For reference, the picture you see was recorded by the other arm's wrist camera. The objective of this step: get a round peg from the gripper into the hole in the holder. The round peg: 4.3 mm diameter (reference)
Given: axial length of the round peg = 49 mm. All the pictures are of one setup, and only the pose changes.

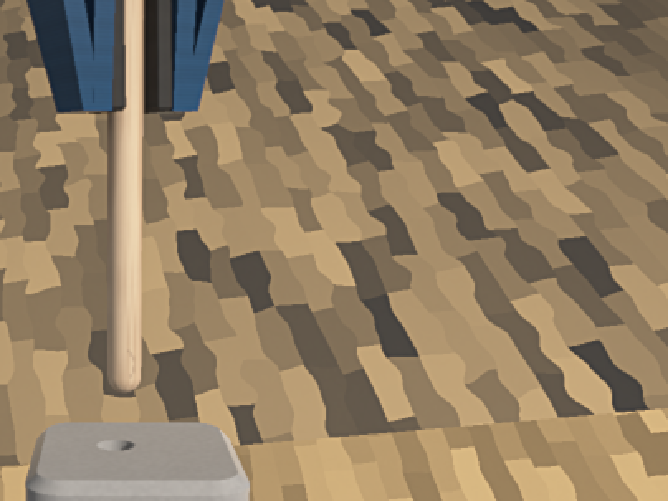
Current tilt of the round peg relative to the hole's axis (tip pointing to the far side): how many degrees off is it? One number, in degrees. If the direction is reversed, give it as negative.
0

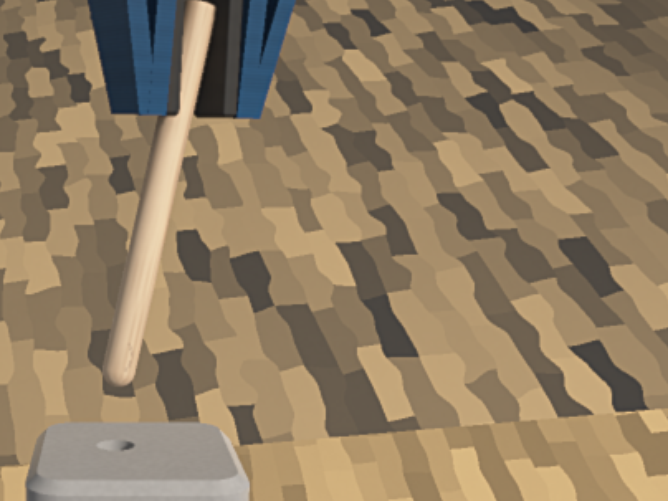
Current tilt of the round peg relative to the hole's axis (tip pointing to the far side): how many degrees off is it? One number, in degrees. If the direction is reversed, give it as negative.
-7

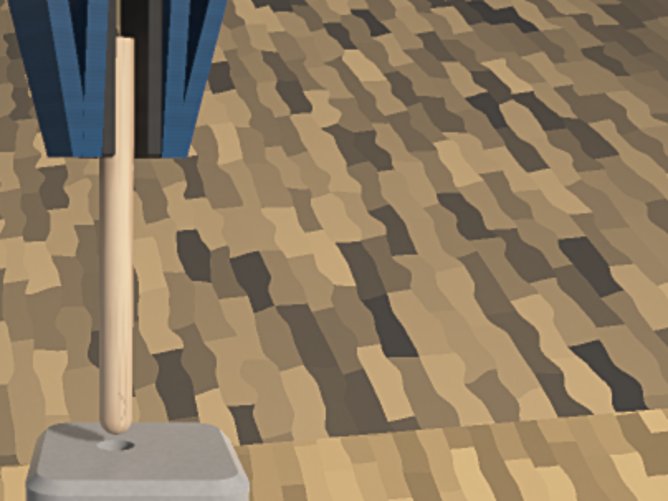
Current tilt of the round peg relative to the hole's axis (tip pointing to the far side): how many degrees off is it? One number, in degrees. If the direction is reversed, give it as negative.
0
